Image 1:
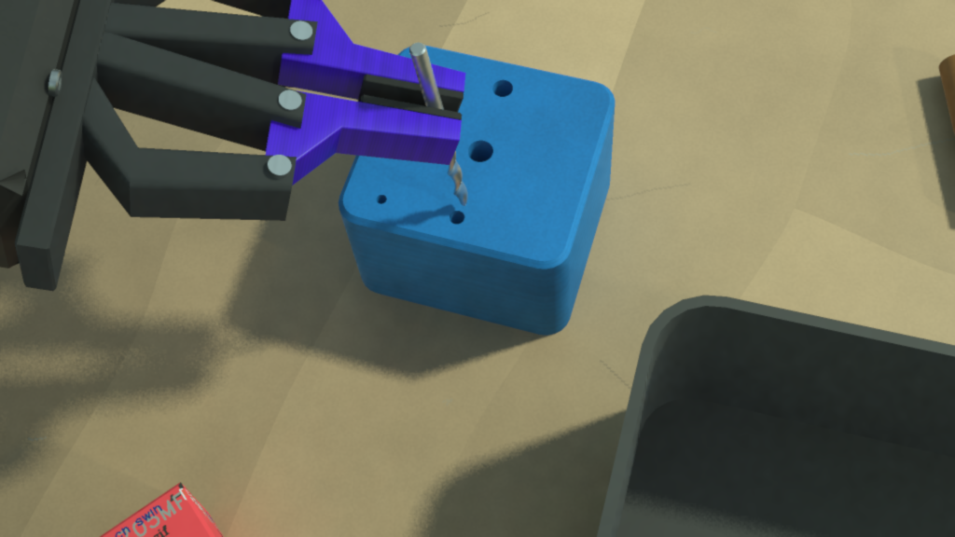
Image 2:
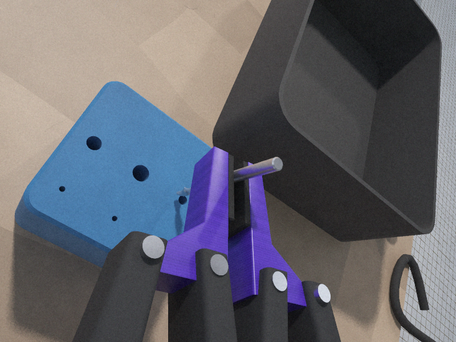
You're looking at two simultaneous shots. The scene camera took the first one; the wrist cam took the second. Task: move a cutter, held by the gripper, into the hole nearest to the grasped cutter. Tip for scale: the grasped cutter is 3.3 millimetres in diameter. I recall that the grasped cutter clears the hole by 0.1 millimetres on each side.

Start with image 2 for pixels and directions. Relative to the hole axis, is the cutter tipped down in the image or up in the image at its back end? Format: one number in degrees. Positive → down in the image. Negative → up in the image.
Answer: 3
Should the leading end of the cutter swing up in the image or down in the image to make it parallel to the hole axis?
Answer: Down
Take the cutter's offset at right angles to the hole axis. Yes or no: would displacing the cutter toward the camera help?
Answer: No
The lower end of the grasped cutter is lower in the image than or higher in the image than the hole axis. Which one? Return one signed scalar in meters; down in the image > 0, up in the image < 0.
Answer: -0.0028
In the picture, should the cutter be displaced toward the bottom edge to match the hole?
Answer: Yes
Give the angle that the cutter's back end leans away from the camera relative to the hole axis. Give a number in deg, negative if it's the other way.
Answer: -4
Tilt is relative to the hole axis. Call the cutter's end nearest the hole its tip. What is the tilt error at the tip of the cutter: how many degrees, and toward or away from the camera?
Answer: 4° away from the camera
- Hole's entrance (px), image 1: (457, 217)
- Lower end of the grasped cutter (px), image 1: (462, 200)
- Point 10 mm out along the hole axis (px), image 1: (453, 196)
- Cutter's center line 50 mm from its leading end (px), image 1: (423, 69)
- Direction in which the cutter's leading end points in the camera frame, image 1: [0.15, 0.48, 0.87]
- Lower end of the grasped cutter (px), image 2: (180, 192)
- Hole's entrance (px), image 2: (182, 200)
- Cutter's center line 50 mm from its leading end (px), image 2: (260, 168)
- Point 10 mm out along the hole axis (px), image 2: (195, 195)
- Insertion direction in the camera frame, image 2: [-0.56, 0.24, 0.79]
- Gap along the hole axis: 0.0029 m
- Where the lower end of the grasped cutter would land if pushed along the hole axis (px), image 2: (176, 194)
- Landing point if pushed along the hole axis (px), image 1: (463, 206)
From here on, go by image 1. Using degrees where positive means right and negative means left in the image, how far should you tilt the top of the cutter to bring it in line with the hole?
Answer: 5°
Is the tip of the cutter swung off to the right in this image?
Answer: Yes.
